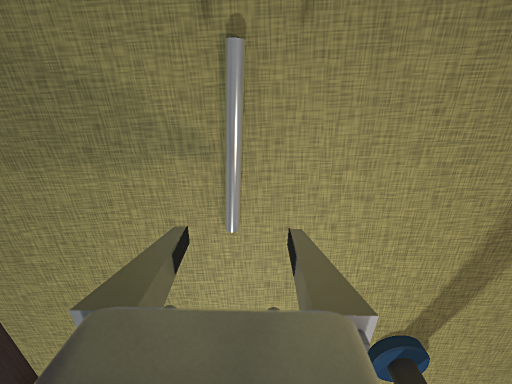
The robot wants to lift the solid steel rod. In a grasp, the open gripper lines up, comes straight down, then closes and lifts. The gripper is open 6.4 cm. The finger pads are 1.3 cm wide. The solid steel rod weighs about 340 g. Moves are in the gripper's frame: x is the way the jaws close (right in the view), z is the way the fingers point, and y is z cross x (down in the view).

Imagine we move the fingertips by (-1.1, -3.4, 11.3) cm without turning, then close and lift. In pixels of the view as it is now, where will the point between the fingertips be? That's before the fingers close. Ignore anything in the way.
(236, 145)

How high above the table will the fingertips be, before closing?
0.6 cm

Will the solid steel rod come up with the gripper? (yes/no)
yes

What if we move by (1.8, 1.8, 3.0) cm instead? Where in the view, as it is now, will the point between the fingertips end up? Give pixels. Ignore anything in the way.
(263, 233)

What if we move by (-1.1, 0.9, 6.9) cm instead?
(232, 201)

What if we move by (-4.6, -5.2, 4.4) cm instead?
(179, 139)

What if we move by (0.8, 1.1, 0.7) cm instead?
(250, 243)
